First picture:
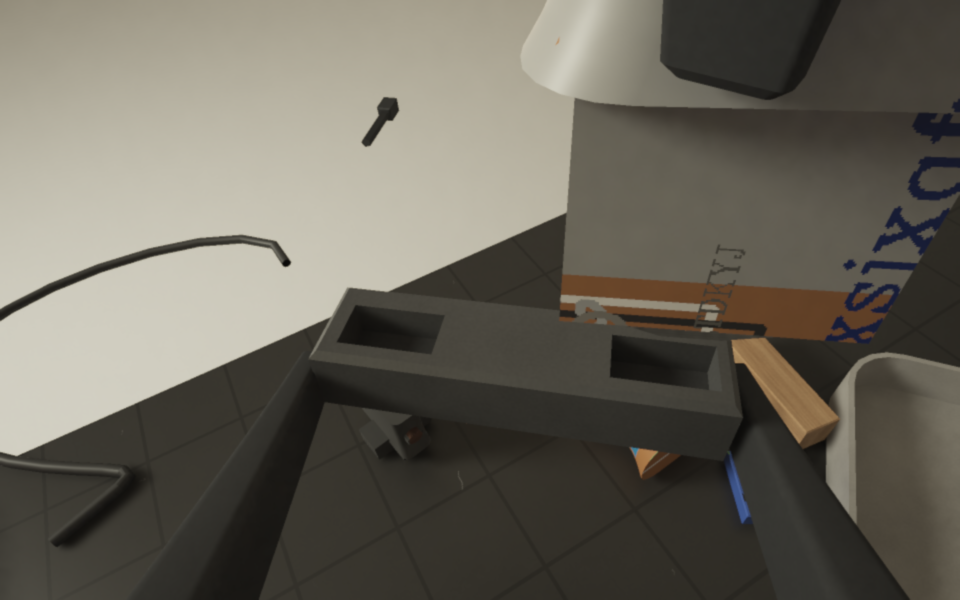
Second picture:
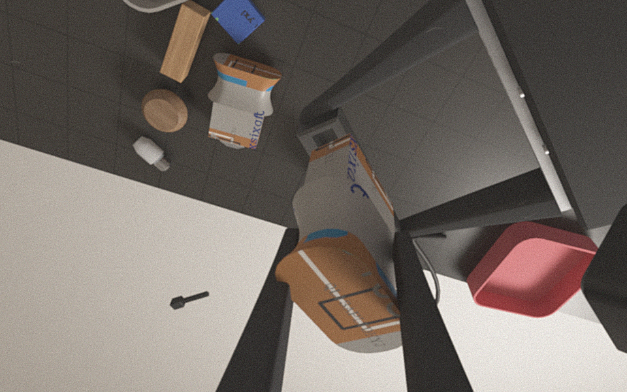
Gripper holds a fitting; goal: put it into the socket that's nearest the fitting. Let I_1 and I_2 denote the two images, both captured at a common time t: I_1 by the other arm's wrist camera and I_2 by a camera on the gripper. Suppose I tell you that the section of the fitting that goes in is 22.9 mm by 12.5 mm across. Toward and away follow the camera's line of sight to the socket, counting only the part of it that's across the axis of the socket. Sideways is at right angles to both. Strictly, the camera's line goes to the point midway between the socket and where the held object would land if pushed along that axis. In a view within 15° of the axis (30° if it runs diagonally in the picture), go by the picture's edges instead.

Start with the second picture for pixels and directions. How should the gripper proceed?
Turn the fitting 3° clockwise, as seen from its back end. Shift the fitting 13.0 mm left and 6.8 mm farther from the camera. Then guide it straight in.
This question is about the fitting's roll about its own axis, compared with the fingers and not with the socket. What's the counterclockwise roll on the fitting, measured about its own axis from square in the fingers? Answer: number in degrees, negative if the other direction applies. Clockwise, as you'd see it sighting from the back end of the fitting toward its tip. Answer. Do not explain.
29
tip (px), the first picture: (688, 327)
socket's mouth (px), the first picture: (664, 361)
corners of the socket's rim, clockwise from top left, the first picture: (612, 334), (716, 346), (722, 391), (609, 377)
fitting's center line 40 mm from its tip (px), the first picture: (753, 103)
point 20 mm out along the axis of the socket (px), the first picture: (682, 295)
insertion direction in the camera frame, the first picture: [0.04, 0.73, 0.69]
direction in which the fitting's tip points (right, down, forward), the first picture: [0.04, 0.73, 0.68]
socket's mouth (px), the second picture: (331, 149)
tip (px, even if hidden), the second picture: (354, 167)
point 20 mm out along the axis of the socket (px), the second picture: (328, 169)
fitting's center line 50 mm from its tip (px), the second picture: (350, 240)
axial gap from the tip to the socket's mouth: 25.9 mm
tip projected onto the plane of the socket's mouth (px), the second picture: (355, 140)
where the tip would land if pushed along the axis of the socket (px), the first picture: (662, 415)
